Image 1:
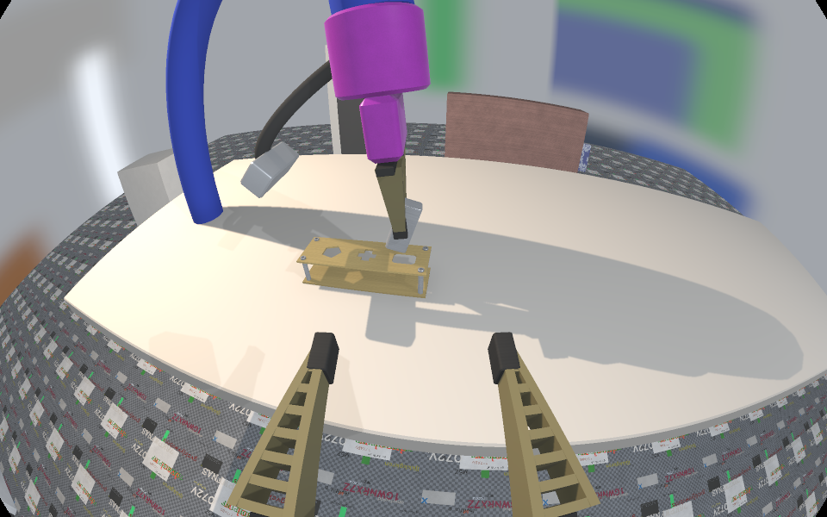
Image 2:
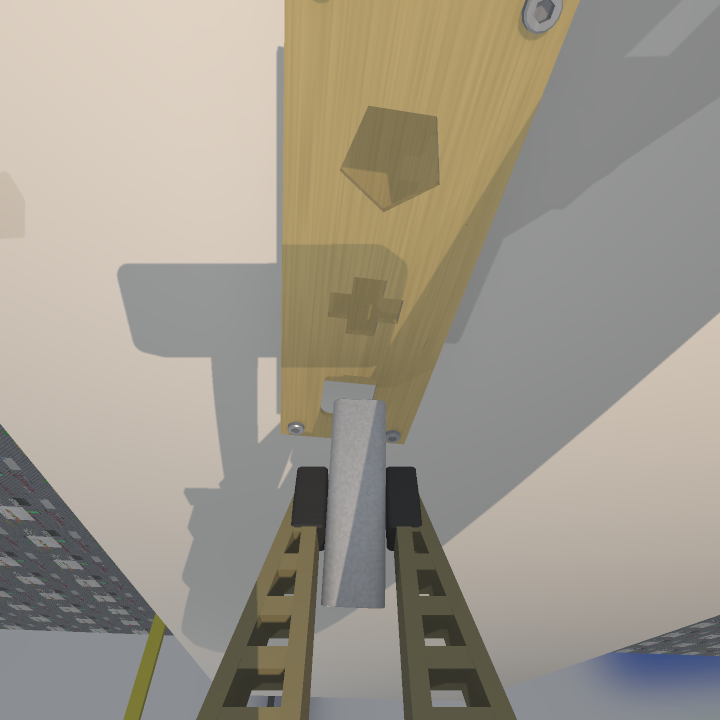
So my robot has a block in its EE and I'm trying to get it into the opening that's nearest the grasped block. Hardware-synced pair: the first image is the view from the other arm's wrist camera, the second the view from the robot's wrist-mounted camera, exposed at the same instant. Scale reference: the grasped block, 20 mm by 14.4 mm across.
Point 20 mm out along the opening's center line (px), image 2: (346, 452)
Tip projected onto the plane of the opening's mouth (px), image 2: (360, 382)
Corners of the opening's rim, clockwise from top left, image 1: (394, 252), (417, 254), (414, 264), (391, 262)
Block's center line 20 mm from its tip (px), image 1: (402, 229)
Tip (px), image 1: (395, 246)
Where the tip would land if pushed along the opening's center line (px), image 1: (396, 255)
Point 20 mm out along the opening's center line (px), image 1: (404, 240)
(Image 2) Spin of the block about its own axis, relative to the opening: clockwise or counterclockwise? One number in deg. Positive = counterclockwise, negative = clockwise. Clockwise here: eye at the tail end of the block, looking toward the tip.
7.8
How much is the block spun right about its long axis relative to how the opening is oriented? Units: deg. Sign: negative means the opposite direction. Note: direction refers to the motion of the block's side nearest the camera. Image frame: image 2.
-7.8
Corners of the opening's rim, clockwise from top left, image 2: (324, 373), (379, 378), (367, 420), (319, 416)
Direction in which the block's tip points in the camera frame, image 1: [-0.31, 0.74, 0.60]
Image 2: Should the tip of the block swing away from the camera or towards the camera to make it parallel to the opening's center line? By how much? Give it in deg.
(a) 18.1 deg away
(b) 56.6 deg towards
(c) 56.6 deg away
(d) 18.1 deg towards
a
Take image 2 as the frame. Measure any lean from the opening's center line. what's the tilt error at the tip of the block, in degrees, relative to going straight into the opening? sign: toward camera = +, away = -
+18.1°
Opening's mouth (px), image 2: (347, 398)
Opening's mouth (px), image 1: (404, 258)
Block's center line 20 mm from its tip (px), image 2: (357, 482)
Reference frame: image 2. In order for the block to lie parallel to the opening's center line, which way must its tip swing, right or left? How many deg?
1.3 deg left
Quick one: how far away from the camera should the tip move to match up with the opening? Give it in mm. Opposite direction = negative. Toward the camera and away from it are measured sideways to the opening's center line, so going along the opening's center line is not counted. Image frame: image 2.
8.0
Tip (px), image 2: (359, 411)
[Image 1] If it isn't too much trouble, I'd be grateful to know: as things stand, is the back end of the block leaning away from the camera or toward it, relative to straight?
Toward
